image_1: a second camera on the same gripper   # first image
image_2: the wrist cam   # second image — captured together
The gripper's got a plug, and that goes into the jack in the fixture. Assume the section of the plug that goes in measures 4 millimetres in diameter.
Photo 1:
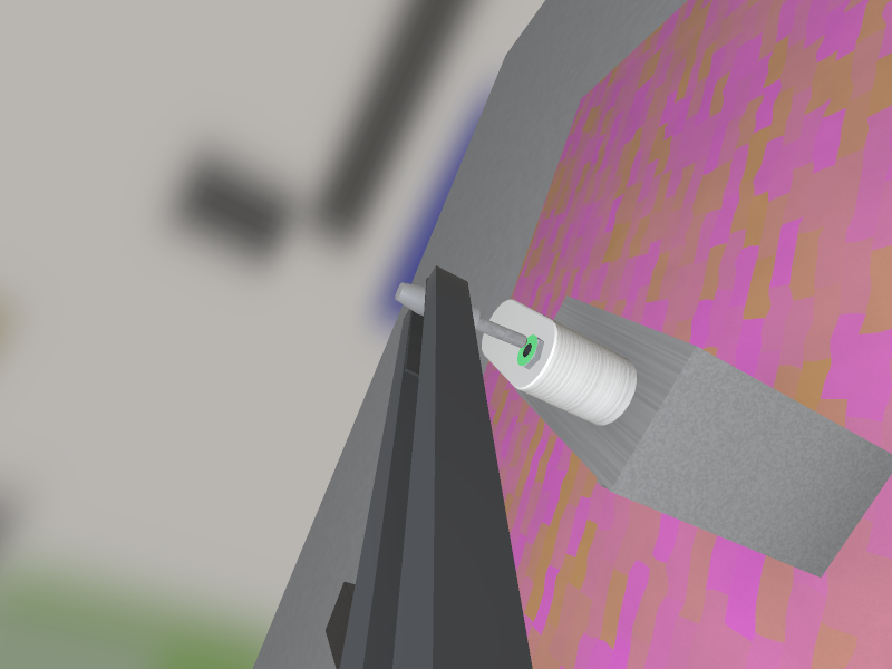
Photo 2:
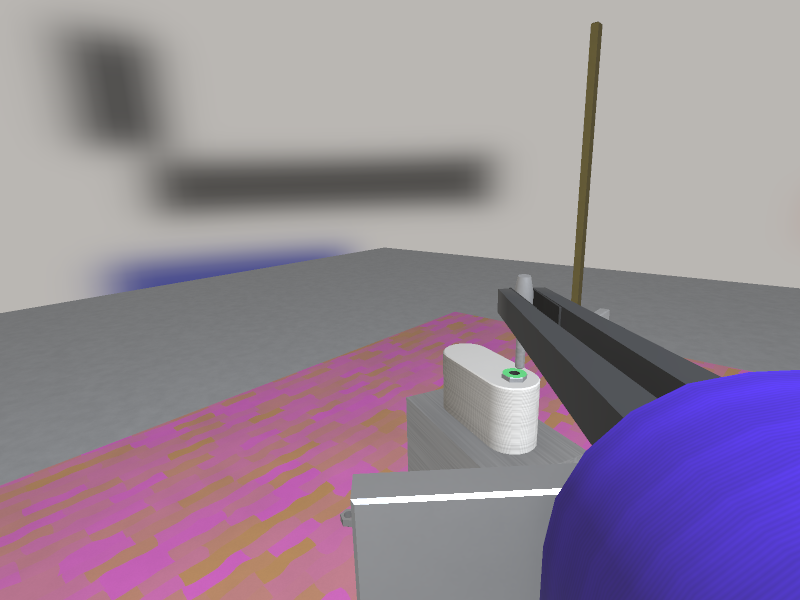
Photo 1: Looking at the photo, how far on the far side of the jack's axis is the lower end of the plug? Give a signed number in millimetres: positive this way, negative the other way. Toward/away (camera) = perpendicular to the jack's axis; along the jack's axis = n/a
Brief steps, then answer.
Photo 1: tip at (524, 342), jack at (527, 350)
Photo 2: tip at (519, 367), jack at (514, 372)
Let g be the gap along the axis, d the offset away from photo 1's camera, and s the offset downward in photo 1
s ≈ -1.8 mm
In photo 1 it looks 1.7 mm out along the axis: 0.9 g + 0.43 d = 1.7
In photo 2 it looks 2.0 mm across the axis (right is positive): -0.71 d - 0.71 s = 2.0
Solving: g = 2.4 mm, d = -1.0 mm
Answer: -1.0

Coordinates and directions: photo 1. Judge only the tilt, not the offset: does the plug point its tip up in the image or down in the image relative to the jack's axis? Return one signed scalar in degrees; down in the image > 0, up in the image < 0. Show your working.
Tip at (524, 342)
30 mm back along its center line: (435, 306)
If it were straight, that would be at (436, 299)
The difference has a component of 6.4 px down in the image
At about 3.58 px/mm, that's 6.4 / 3.58 = 1.8 mm
Its back end leans asin(1.8 / 30) = 3° that way, so its tip points up in the image
Answer: -3

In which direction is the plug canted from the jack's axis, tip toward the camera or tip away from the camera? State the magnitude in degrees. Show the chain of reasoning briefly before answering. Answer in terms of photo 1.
If it were straight, the plug would be seen about 65° from end-on
It's seen about 61° from end-on
Its back end leans 65 - 61 = 4° toward the camera, so its tip points away from the camera
Answer: away, 4°
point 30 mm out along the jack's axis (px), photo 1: (440, 308)
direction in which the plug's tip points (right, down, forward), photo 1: [0.88, 0.34, 0.34]
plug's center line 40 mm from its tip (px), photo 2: (524, 278)
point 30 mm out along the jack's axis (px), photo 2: (517, 306)
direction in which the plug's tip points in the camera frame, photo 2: [0.04, 0.94, 0.34]
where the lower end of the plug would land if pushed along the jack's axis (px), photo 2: (519, 372)
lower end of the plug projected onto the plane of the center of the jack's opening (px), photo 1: (531, 345)

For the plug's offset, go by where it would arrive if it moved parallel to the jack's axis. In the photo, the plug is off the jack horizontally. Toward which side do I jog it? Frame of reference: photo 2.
The left side

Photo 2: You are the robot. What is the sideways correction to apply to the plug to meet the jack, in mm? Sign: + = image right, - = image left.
-2.0 mm
